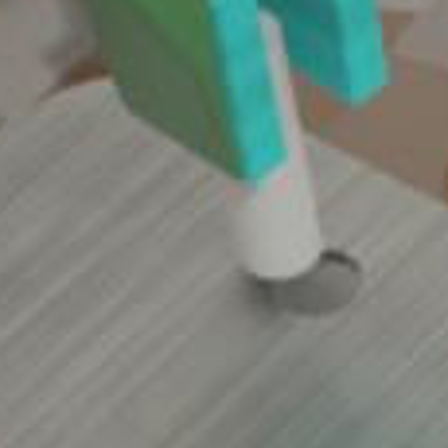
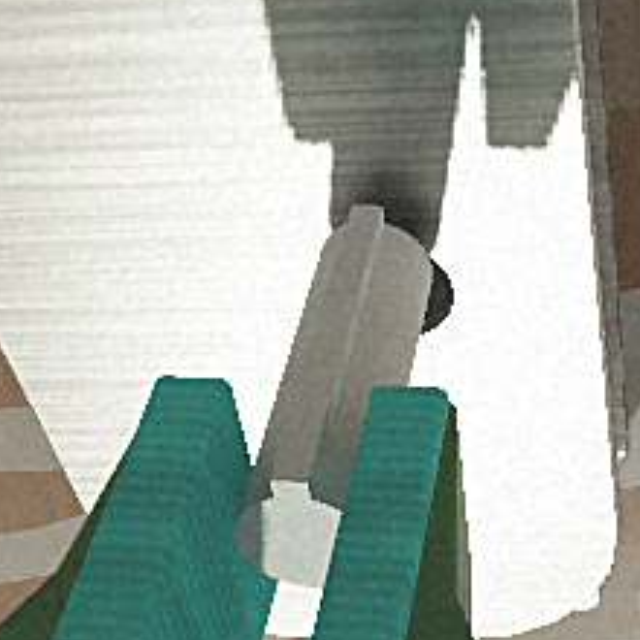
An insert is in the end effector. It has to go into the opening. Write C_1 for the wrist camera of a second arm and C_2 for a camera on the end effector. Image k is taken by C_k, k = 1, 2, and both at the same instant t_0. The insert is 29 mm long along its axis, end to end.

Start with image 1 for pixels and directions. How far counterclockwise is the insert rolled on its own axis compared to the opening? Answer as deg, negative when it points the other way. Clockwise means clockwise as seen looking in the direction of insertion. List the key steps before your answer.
Across its tip, its midline runs from [249, 271] to [309, 224]
Matched to the opening, that would run from [252, 273] to [306, 222]
So it's rolled about 4° clockwise
Final answer: -4

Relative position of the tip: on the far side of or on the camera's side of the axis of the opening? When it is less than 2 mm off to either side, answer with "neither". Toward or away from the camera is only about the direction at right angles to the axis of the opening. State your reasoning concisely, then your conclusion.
Image 1: tip at [279, 247], opening at [317, 282]
Image 2: tip at [376, 268], opening at [395, 291]
Let g be the gap along the axis, d the offset away from image 1's camera, and s the offset to the right in image 1
s ≈ -3.3 mm
In image 1 it looks 4.4 mm out along the axis: 0.7 g + 0.71 d + 0.01 s = 4.4
In image 2 it looks -1.4 mm out along the axis: 0.65 g - 0.72 d + 0.26 s = -1.4
Solving: g = 2.9 mm, d = 3.4 mm
Final answer: Far side

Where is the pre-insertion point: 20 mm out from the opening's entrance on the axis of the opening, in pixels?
[290, 145]

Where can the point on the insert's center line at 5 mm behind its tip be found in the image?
[272, 214]

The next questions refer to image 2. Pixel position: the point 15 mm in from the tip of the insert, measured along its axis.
[342, 396]

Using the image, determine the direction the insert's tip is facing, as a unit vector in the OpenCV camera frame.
[0.08, -0.75, 0.66]

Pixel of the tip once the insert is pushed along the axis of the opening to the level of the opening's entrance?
[381, 246]

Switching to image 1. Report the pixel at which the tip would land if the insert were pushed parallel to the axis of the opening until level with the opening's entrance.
[283, 266]
